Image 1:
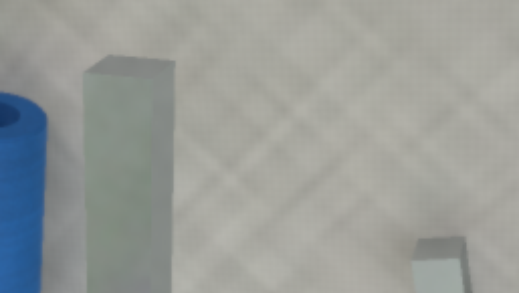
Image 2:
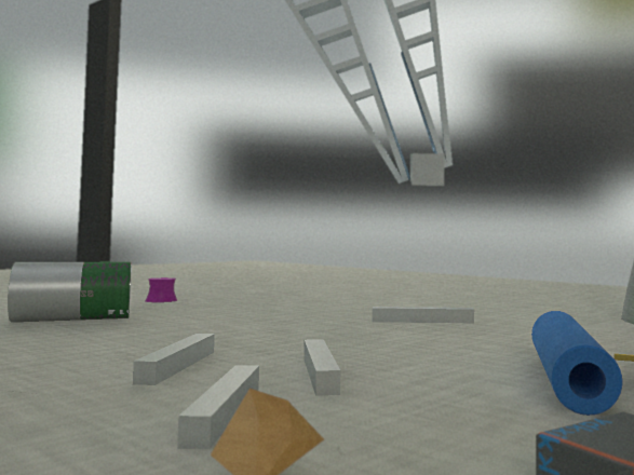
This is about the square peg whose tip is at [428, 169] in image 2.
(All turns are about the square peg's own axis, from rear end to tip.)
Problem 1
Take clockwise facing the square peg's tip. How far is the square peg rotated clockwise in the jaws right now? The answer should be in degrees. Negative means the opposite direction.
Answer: 19.7
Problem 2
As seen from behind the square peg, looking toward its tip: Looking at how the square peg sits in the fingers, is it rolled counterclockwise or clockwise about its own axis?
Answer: Counterclockwise
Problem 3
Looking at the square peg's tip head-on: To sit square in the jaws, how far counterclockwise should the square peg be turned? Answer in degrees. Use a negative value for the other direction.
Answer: 19.7
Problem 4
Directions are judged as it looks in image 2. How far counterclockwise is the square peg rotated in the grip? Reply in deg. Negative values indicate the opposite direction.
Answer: -19.7
